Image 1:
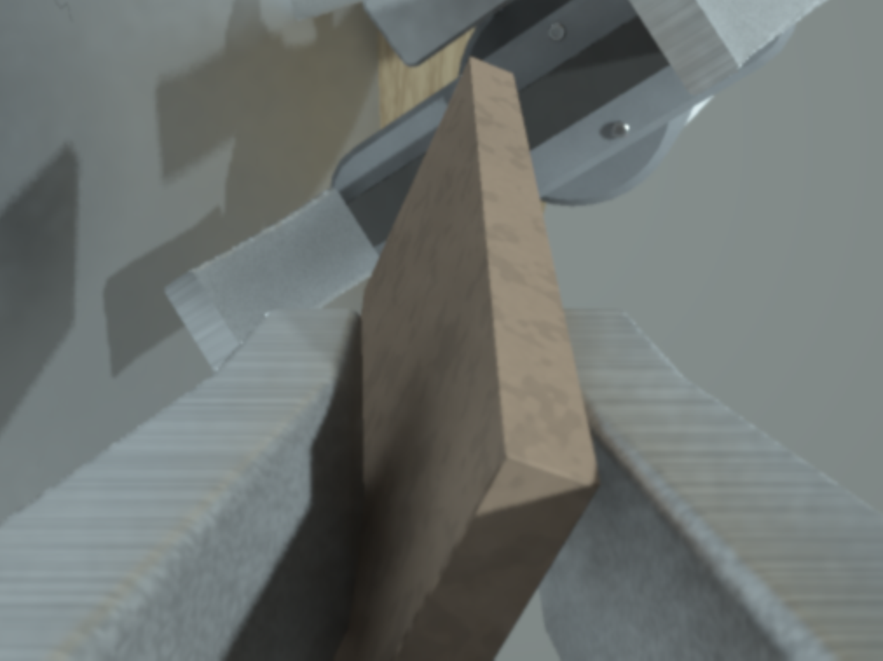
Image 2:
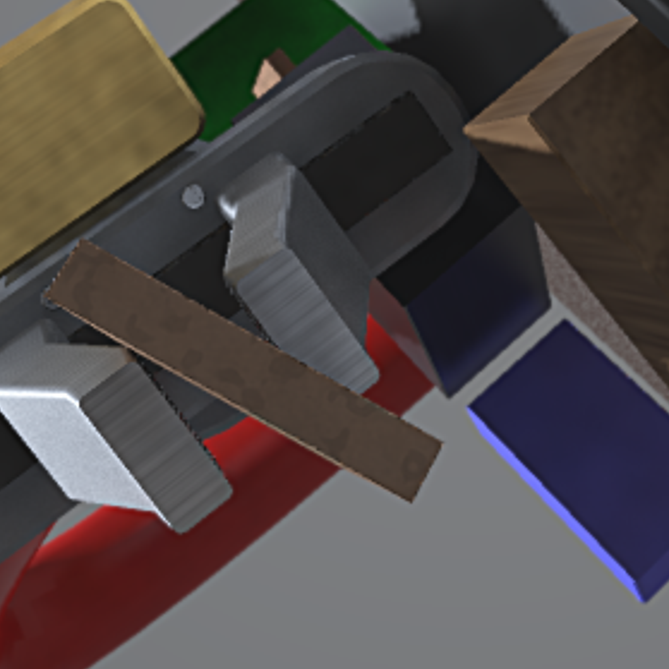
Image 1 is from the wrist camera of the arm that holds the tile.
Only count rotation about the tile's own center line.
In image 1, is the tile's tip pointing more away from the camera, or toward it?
Away
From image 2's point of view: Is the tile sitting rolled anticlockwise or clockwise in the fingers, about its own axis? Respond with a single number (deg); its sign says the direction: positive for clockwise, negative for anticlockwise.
-23
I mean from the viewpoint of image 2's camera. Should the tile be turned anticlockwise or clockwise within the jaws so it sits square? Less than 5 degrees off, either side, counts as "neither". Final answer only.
Clockwise
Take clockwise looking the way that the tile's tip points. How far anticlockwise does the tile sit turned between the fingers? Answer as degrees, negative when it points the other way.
-23
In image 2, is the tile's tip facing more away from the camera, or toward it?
Toward
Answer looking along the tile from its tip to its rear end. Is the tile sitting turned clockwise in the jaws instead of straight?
No
